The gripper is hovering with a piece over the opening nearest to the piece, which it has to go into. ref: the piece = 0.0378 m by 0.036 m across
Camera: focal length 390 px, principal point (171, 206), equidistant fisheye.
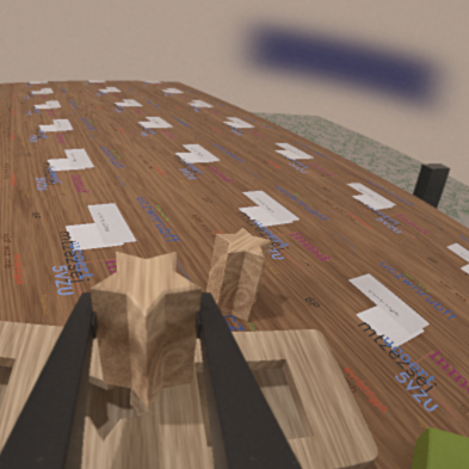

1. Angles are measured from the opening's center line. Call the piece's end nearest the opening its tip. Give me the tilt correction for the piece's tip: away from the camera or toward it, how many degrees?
Toward the camera, 2°
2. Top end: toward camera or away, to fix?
away
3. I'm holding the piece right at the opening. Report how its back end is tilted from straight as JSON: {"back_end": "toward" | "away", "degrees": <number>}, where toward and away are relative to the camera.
{"back_end": "toward", "degrees": 2}
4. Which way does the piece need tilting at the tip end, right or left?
Left
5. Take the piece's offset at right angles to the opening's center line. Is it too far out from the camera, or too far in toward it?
Too far out from the camera, 7 mm.
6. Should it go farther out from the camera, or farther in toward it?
Farther in toward the camera, 7 mm.
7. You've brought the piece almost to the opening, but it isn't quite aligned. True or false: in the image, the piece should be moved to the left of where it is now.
True
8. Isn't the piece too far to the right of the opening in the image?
Yes
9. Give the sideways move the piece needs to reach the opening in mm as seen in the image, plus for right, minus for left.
-18 mm
